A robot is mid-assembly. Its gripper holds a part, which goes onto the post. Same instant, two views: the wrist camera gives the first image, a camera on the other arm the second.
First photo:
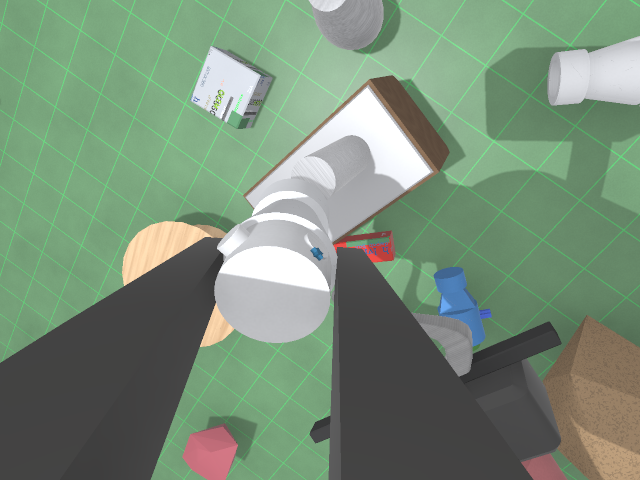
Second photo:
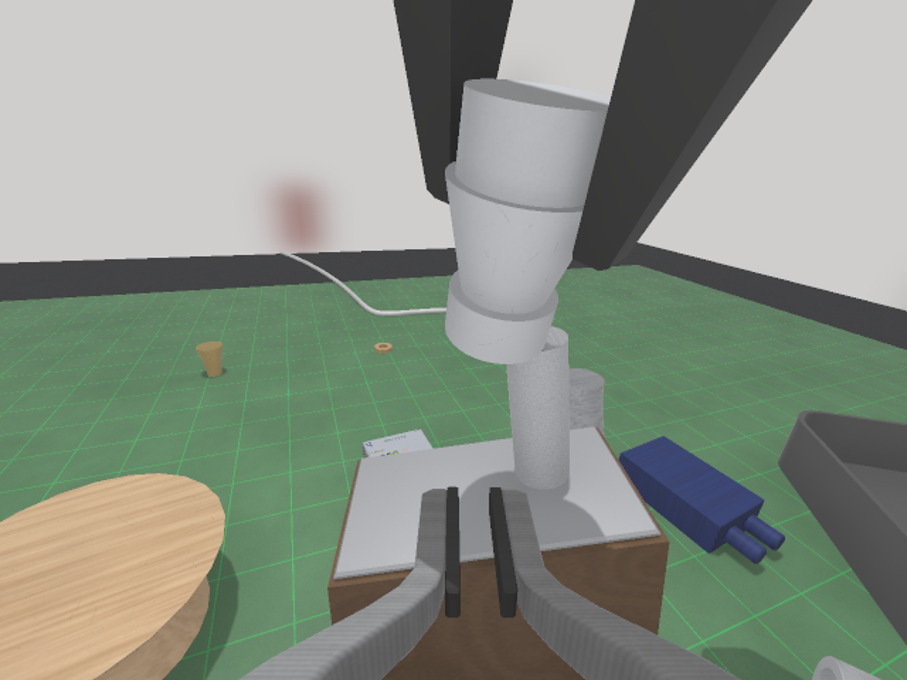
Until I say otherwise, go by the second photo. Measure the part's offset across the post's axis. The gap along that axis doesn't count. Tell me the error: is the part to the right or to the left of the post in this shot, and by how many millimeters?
To the left, 10.4 millimeters
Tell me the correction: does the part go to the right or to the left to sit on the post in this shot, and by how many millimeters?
To the right, 10.4 millimeters
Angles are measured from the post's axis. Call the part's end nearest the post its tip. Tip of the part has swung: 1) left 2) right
1
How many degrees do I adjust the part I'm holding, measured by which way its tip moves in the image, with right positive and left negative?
14°
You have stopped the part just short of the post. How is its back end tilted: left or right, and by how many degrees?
Right, 14°
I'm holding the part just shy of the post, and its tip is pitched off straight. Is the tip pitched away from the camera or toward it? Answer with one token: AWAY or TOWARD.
AWAY
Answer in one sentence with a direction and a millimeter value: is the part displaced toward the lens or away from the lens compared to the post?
It is displaced 6.5 mm toward the lens.
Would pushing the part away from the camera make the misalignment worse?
No
